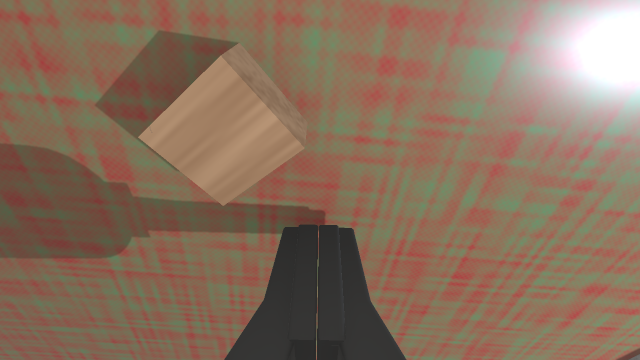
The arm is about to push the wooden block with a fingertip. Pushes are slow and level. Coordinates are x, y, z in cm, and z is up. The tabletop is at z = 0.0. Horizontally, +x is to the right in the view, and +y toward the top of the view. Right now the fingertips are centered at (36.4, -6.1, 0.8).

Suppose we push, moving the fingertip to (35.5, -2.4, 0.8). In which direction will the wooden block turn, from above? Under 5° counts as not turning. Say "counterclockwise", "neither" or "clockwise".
counterclockwise
